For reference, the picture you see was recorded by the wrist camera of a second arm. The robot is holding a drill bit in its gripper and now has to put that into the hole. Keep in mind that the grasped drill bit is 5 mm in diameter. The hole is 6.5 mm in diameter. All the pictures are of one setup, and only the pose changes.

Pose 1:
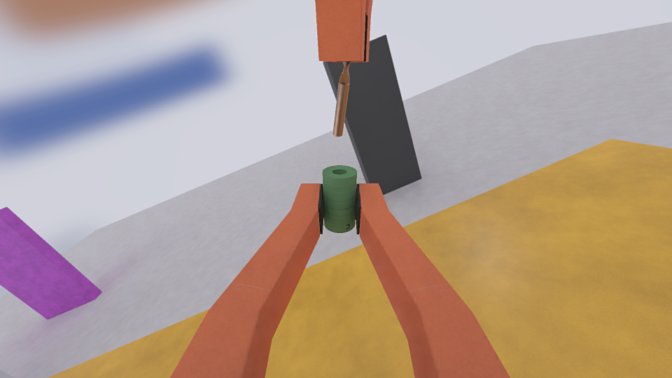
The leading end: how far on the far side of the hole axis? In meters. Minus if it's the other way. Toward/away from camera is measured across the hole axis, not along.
+0.0218
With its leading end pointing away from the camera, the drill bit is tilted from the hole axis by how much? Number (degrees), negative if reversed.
+8.3
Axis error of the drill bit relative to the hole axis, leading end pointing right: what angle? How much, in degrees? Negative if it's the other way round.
-7.1
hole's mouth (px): (339, 171)

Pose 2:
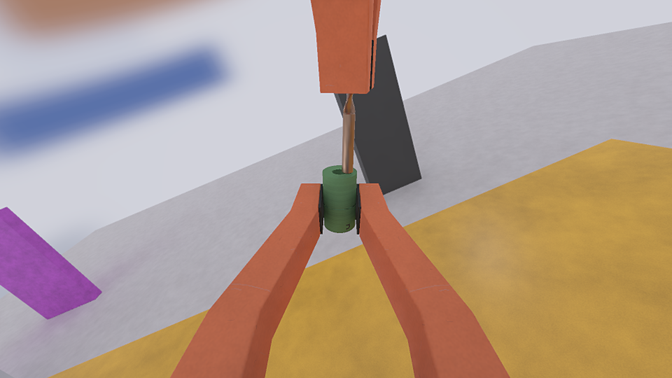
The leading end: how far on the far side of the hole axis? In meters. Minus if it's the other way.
-0.0017
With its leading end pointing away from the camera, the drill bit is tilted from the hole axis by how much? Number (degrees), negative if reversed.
-3.2
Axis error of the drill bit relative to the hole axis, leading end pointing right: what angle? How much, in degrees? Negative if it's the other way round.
-0.9
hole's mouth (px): (339, 171)

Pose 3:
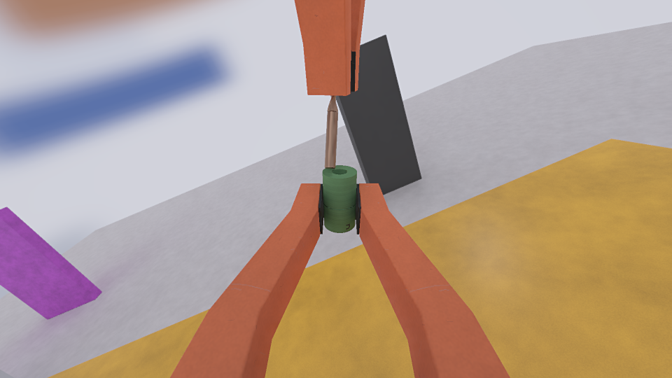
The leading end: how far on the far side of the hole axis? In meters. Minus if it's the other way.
+0.0010
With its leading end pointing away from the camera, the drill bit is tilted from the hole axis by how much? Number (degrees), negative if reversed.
-24.7
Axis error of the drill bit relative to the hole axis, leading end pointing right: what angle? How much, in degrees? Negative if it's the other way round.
-3.4
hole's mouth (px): (339, 171)

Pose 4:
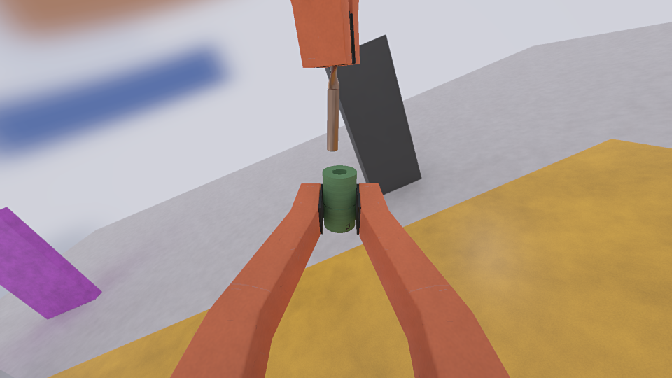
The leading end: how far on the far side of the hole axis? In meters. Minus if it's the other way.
+0.0030
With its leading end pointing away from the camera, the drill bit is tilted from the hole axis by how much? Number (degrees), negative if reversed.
-4.8
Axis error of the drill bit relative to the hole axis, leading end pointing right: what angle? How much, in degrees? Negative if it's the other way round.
-1.7
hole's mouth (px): (339, 171)

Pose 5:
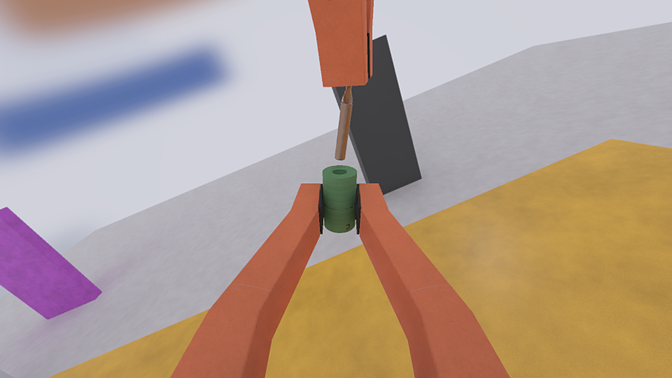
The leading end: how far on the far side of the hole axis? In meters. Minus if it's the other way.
+0.0072
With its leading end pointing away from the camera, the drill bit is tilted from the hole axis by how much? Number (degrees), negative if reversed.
-5.2
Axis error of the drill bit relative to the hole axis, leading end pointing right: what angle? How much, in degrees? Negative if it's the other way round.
-7.1
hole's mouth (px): (339, 171)

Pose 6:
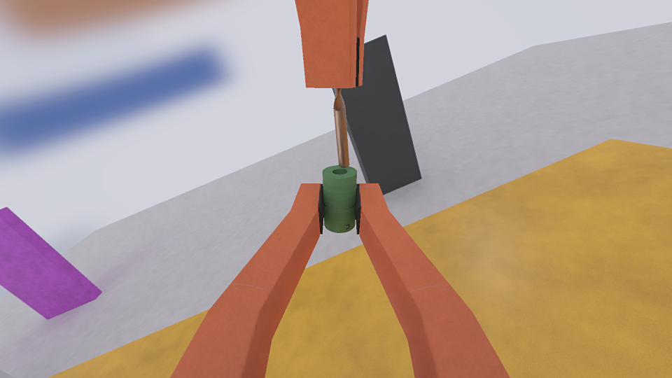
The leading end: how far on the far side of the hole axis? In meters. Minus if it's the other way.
+0.0030
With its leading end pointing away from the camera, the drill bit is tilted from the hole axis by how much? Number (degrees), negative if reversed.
+0.5
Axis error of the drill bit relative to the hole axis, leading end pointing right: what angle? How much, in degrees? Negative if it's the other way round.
+4.9
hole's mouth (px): (339, 171)

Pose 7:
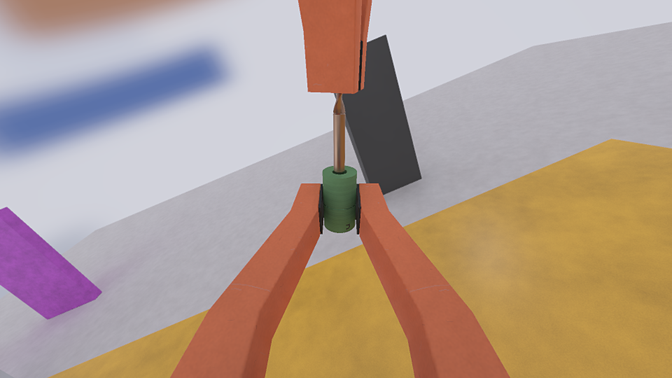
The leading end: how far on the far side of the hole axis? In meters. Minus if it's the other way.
+0.0001
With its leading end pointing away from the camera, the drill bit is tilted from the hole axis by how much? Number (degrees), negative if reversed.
0.0
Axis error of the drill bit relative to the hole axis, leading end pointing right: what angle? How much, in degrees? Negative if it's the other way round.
0.0
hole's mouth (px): (339, 171)

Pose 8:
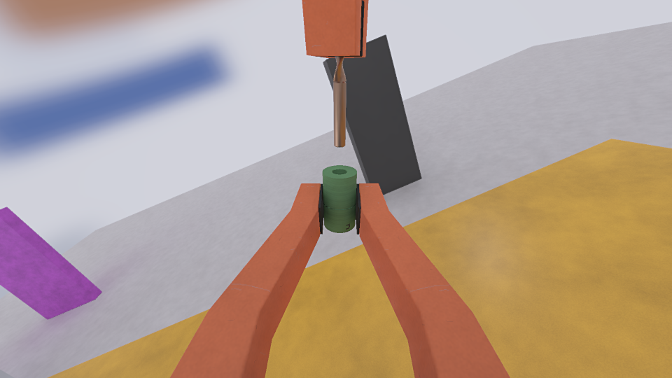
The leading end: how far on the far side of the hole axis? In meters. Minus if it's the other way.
0.0000
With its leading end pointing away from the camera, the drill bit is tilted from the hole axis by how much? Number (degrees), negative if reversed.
0.0
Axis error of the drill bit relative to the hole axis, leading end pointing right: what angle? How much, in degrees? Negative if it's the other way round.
0.0
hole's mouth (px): (339, 171)
